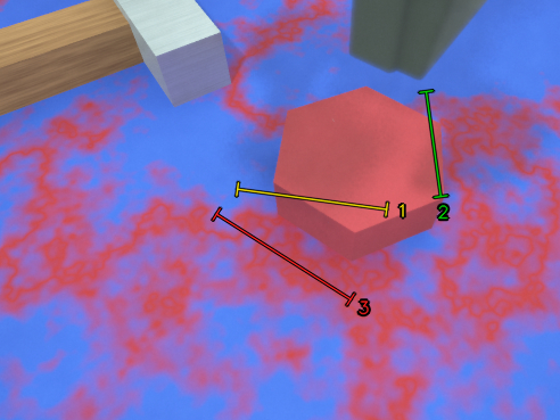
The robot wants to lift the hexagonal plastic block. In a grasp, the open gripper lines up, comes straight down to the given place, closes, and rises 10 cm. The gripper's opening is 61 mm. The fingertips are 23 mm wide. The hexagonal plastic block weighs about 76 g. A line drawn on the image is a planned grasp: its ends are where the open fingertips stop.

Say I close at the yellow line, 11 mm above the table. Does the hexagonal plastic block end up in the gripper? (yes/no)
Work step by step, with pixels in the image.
Open fingertips: [237, 189] and [386, 209]
Way in: a finger hits the hexagonal plastic block at [408, 169].
Answer: no
